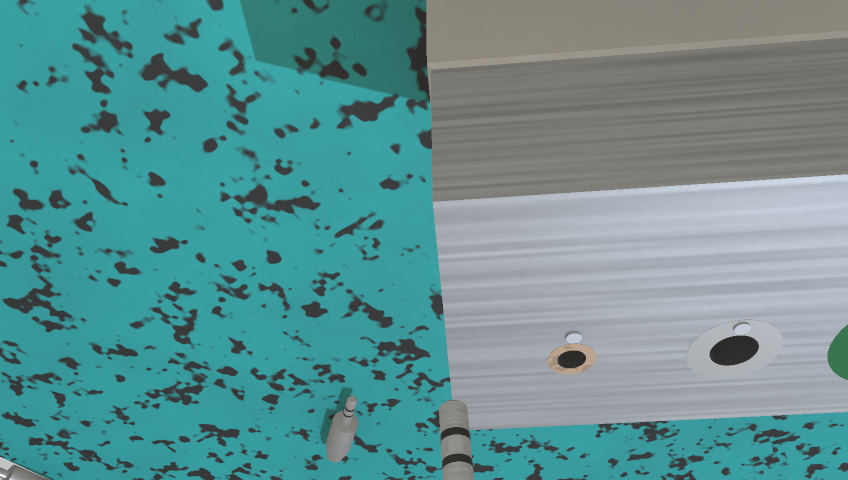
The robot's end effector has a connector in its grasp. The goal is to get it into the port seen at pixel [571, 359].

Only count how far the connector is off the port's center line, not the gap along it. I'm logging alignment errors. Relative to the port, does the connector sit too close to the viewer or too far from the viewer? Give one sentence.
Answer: It sits too close to the viewer.

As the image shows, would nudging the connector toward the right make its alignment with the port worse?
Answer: No

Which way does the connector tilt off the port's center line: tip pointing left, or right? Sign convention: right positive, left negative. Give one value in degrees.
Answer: -2

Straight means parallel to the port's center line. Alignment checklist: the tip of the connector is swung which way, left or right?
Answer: left

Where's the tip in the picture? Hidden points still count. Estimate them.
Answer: [452, 405]

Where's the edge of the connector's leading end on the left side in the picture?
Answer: [443, 406]

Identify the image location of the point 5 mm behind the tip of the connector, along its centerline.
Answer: [455, 441]

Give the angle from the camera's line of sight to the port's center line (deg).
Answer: 52°

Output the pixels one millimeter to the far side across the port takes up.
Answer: 4.7

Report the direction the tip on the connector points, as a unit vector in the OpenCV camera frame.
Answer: [-0.03, -0.67, 0.74]

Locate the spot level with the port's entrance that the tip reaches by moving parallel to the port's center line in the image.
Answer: [451, 355]
